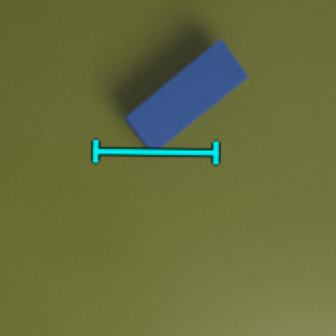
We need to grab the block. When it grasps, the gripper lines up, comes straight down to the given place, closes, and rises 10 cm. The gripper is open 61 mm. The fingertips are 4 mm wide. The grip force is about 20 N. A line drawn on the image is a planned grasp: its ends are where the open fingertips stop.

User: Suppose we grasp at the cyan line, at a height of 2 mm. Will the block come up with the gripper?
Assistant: No
